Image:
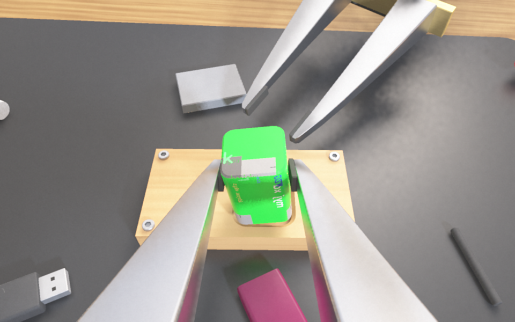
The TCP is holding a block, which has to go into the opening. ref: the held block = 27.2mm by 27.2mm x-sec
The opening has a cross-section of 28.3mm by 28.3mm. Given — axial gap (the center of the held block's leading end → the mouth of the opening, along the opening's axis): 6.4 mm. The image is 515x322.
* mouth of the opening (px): (264, 199)
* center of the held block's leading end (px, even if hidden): (263, 200)
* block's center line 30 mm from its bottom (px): (255, 162)
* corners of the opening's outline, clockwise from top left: (238, 177), (290, 178), (292, 223), (235, 223)
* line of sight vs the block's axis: 34°
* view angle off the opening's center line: 33°
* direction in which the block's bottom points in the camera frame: [0.13, 0.63, 0.77]
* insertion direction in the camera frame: [0.00, 0.63, 0.77]
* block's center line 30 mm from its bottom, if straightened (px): (264, 162)
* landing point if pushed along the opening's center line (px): (263, 207)
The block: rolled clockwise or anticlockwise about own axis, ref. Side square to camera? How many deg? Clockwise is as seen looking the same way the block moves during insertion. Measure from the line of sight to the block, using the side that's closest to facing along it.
clockwise, 10°
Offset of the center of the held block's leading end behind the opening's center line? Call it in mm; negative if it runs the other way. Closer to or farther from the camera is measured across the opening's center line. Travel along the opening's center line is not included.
-4.7
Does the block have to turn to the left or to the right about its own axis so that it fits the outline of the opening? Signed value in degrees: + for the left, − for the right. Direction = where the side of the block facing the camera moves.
+1
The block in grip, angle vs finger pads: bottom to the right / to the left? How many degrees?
right, 8°
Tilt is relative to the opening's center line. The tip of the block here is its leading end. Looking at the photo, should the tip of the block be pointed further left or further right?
It should be pointed further left.
